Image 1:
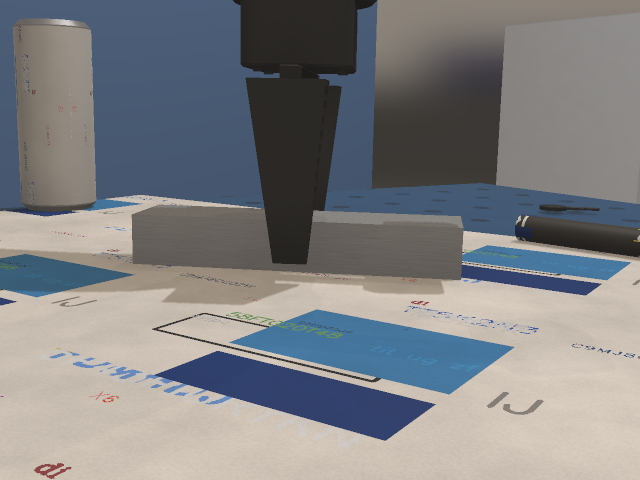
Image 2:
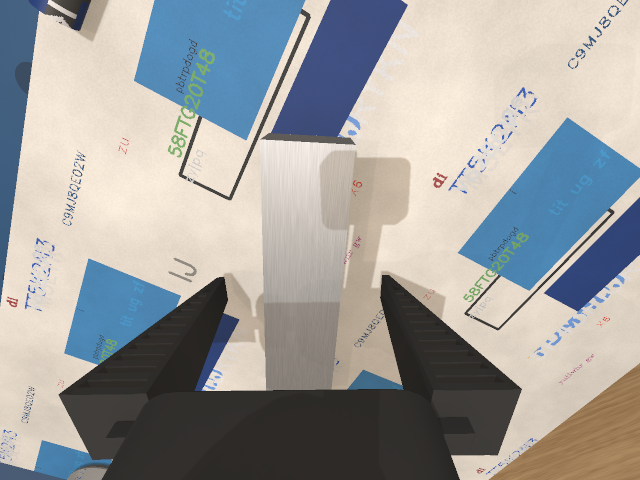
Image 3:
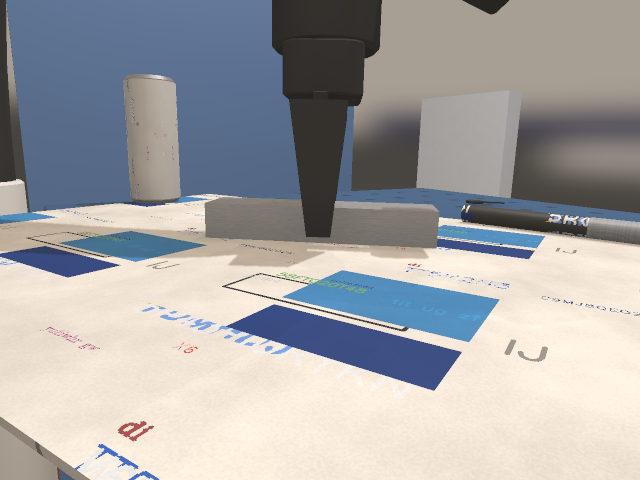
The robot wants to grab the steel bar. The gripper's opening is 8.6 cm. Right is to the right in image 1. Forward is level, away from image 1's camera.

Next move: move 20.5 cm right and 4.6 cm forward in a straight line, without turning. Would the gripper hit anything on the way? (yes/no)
yes
